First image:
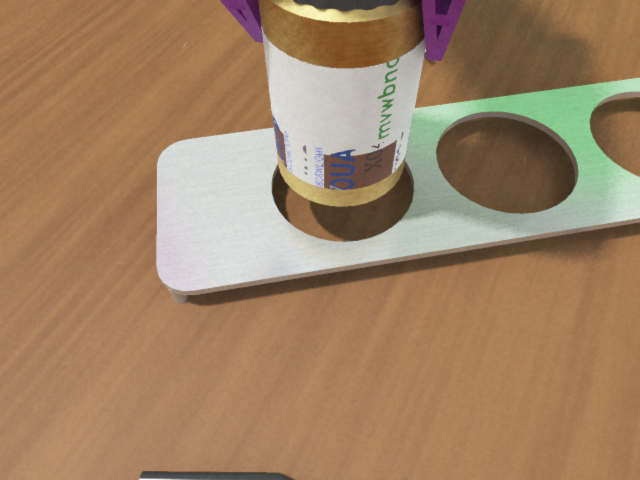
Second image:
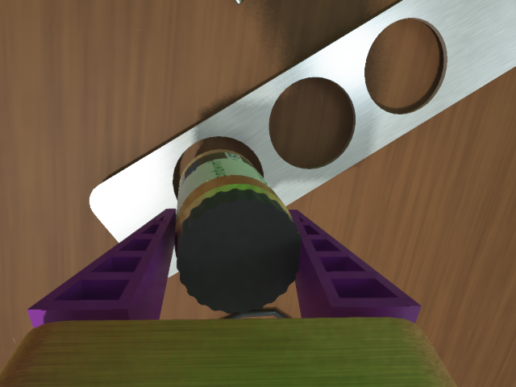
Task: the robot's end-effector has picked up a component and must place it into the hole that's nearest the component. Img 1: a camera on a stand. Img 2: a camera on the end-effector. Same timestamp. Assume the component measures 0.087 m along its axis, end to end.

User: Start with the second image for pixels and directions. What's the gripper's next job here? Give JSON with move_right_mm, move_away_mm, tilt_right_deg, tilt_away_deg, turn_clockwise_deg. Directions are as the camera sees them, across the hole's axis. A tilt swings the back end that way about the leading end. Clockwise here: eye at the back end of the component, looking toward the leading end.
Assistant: {"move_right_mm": 0.9, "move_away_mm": 0.0, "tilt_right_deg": 0, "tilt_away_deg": 0, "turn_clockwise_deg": 0}

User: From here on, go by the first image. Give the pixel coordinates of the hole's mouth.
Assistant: [342, 182]

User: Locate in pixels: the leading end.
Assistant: [340, 160]

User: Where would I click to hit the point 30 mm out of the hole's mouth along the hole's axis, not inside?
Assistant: [344, 127]

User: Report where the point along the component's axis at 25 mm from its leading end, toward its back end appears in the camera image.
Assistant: [342, 110]

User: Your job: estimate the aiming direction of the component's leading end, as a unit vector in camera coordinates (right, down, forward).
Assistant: [0.01, 0.56, 0.83]

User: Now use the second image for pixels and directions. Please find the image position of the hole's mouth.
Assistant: [219, 182]

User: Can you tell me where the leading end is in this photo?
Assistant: [219, 188]

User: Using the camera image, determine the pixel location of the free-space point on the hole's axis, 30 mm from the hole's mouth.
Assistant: [224, 196]

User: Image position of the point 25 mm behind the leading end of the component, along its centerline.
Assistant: [224, 202]

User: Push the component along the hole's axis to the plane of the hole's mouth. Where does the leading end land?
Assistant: [218, 182]

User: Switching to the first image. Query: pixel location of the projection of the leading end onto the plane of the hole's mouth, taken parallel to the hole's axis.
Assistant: [340, 182]
